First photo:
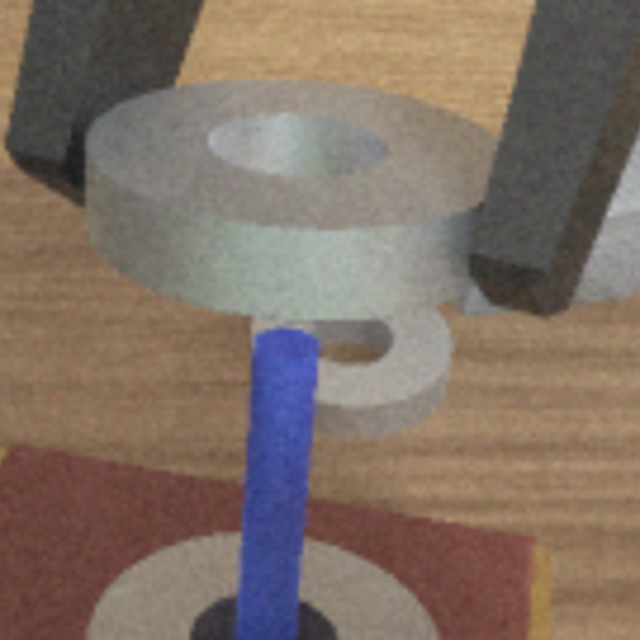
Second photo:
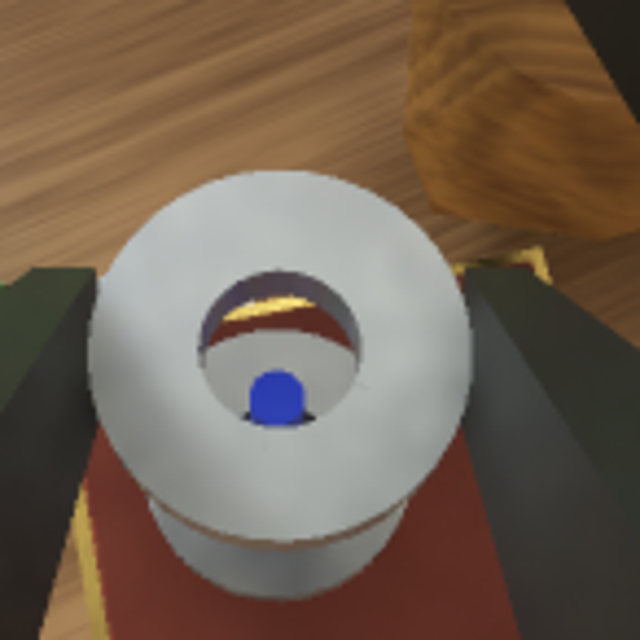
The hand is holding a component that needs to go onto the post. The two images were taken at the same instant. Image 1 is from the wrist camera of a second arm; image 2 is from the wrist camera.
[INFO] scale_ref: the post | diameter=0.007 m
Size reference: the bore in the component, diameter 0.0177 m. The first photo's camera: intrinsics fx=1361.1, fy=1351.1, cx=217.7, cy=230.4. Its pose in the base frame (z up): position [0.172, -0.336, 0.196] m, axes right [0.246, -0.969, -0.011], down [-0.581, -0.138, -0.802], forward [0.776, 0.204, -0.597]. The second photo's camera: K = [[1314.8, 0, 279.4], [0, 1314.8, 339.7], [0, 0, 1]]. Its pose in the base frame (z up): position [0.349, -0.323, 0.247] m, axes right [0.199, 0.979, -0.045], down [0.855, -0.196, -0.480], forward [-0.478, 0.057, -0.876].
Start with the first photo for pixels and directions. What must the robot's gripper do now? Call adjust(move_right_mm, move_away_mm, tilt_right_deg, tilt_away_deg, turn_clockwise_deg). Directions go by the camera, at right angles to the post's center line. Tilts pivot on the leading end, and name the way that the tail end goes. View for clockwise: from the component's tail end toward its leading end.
adjust(0.3, -0.1, 0, 0, 0)
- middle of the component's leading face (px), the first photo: [291, 227]
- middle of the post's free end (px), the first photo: [286, 343]
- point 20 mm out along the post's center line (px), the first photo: [299, 167]
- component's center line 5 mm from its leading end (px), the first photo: [295, 182]
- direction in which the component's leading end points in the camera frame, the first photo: [-0.04, 0.91, 0.41]
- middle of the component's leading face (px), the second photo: [279, 369]
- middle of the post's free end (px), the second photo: [276, 397]
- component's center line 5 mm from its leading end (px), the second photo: [279, 357]
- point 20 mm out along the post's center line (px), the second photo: [276, 354]
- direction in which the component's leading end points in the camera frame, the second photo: [0.00, 0.28, 0.96]
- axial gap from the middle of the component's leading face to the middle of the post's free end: 13.4 mm
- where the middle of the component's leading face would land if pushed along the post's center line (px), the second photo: [279, 397]
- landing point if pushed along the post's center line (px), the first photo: [283, 342]
